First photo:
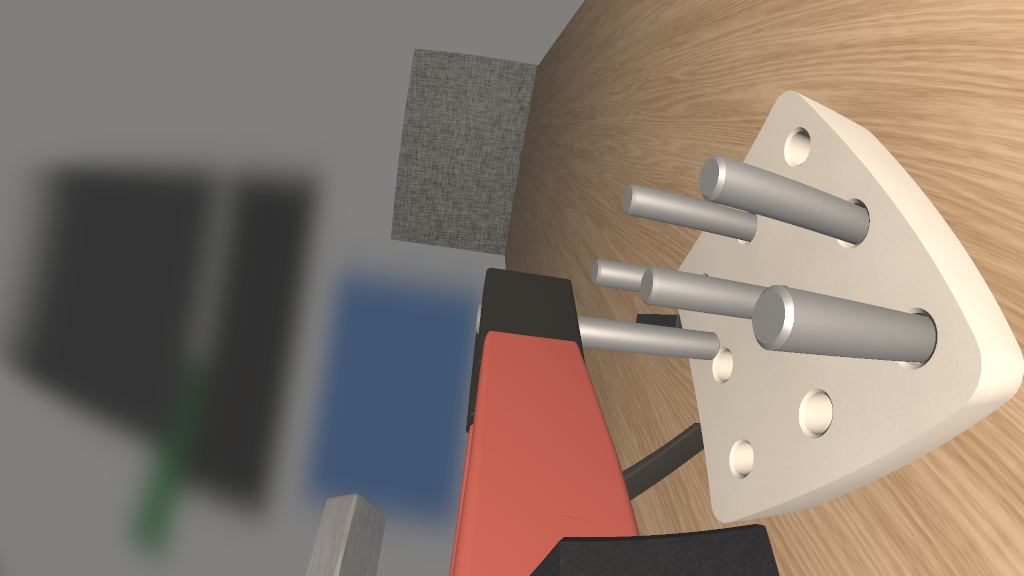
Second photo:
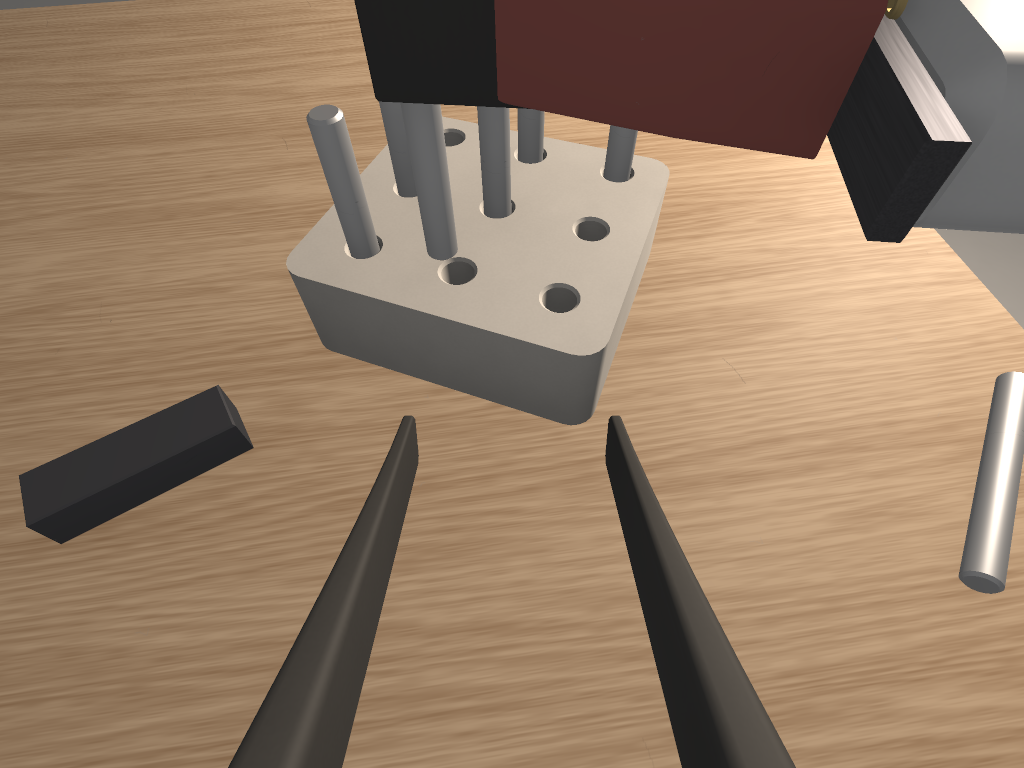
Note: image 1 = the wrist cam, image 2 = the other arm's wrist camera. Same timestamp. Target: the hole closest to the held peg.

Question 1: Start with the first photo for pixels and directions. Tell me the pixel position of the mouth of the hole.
x=722, y=365
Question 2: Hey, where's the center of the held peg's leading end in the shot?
x=713, y=346
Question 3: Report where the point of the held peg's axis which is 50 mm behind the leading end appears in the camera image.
x=577, y=331
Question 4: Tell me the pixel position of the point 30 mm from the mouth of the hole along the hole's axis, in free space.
x=647, y=358
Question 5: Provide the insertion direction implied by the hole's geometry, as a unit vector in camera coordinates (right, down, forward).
[0.99, 0.14, 0.08]
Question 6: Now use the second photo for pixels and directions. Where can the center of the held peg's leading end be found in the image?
x=442, y=251
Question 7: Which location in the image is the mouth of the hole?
x=457, y=270
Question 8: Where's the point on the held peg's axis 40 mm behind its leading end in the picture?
x=424, y=132
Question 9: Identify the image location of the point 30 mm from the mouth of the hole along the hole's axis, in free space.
x=447, y=189
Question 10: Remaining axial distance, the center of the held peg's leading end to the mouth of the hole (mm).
4 mm
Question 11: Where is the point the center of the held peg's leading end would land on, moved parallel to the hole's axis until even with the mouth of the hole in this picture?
x=444, y=261
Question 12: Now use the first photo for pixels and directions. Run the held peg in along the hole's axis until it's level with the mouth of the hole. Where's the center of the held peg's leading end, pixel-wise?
x=722, y=347
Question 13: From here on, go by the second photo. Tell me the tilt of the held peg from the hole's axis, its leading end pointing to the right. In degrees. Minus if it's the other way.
0
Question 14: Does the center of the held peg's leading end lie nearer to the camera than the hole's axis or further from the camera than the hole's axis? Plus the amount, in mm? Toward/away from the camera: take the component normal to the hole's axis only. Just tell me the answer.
further, 5 mm
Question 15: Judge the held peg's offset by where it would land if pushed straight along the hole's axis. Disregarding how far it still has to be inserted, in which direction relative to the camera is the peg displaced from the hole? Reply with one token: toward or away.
away
